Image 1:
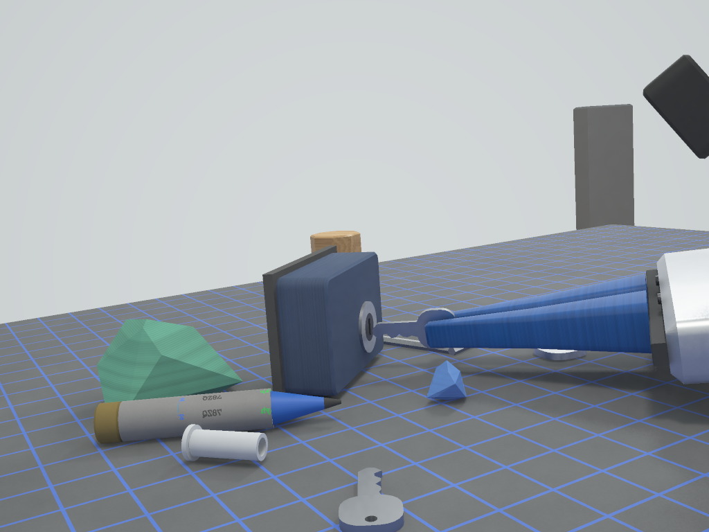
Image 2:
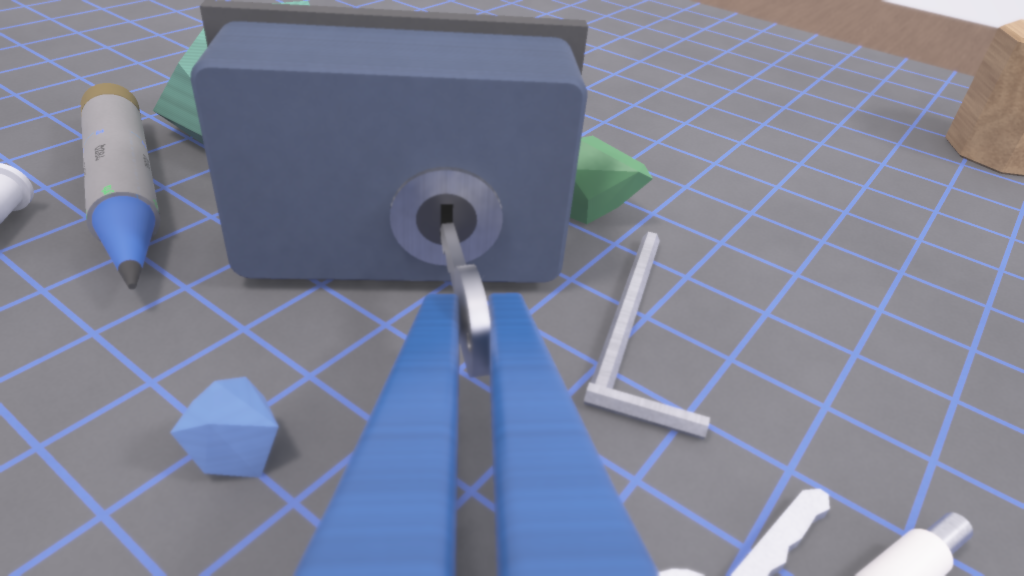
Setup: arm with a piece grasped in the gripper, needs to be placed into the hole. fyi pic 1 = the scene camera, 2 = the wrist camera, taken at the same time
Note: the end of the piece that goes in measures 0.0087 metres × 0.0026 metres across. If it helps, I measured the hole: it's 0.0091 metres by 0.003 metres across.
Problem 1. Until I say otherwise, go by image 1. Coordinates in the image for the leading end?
[373, 331]
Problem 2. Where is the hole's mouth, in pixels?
[369, 326]
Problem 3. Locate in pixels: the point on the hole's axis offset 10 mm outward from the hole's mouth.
[387, 327]
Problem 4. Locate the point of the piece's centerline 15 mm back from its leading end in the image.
[401, 330]
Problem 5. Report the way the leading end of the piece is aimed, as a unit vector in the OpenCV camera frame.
[-0.98, 0.06, 0.17]
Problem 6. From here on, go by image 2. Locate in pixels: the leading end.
[446, 232]
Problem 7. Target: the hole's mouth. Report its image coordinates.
[446, 220]
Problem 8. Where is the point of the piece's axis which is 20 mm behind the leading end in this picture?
[460, 281]
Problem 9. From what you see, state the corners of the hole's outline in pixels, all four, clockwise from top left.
[440, 203], [453, 204], [452, 235], [440, 235]
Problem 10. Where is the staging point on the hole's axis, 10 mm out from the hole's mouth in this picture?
[446, 243]
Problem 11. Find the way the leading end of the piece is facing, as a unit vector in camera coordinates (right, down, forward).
[-0.23, -0.60, 0.77]
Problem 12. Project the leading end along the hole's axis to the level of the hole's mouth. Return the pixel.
[446, 228]
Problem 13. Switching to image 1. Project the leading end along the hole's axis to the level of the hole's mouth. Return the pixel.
[369, 331]
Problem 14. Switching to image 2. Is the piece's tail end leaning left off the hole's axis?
No
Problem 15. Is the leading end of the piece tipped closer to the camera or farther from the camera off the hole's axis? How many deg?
1 deg farther
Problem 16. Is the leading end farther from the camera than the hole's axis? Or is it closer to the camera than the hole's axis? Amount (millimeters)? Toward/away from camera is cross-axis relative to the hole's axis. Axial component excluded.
2.3 mm farther
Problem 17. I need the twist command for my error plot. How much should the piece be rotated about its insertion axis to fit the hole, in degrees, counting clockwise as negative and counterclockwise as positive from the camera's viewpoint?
-3°
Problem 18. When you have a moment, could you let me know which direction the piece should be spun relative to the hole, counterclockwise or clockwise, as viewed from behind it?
Clockwise
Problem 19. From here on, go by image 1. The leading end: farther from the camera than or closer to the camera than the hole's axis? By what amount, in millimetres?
0.5 mm farther
